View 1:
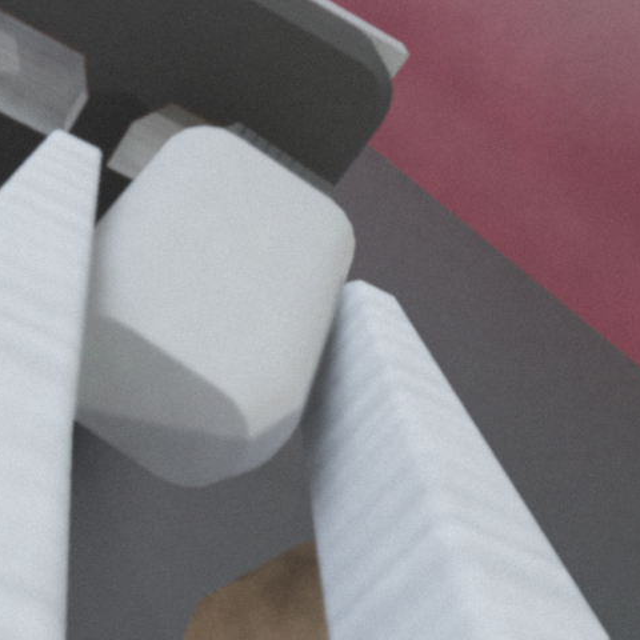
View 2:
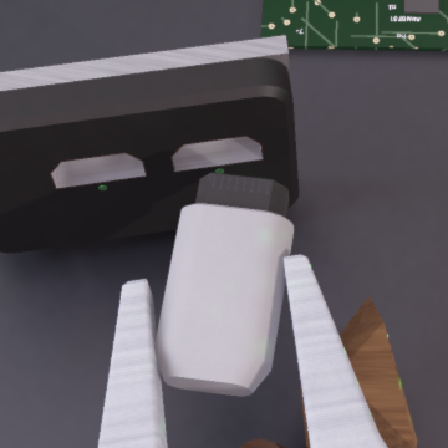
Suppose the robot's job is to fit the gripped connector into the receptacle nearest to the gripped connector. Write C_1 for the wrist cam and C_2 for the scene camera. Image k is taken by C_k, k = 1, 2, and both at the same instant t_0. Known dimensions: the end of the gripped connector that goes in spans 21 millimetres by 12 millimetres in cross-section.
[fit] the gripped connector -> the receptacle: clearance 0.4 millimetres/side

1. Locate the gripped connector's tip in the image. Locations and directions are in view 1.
(262, 189)
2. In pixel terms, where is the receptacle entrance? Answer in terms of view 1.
(195, 165)
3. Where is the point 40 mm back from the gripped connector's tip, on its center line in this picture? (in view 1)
(170, 352)
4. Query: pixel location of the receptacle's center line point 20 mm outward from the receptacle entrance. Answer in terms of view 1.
(200, 235)
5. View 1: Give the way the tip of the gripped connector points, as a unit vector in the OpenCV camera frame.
[0.34, -0.44, 0.83]
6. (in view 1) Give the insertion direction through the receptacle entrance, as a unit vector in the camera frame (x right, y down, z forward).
[0.03, -0.51, 0.86]
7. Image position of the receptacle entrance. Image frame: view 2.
(217, 153)
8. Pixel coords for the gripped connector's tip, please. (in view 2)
(244, 184)
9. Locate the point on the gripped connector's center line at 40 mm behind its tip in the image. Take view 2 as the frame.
(214, 349)
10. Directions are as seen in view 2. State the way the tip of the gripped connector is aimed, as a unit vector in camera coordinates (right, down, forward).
[0.12, -0.89, 0.43]
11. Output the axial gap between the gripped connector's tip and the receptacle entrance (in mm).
13.3 mm
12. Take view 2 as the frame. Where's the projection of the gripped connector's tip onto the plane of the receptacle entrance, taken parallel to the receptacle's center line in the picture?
(237, 136)
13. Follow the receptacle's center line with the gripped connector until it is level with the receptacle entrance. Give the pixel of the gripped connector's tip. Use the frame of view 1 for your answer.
(254, 146)
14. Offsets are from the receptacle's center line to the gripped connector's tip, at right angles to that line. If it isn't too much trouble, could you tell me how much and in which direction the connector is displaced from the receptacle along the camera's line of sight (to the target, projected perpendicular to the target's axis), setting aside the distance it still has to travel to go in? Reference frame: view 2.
6.7 mm toward the camera
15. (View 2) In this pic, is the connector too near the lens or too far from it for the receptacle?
Too near
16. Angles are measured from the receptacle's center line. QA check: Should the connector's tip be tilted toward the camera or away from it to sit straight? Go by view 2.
The tip should be tilted 7° away from the camera.
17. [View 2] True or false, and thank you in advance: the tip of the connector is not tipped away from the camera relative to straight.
True
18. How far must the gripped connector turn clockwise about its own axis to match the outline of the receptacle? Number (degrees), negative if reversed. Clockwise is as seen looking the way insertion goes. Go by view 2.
1
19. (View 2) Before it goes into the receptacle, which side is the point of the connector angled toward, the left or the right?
It's angled toward the right.
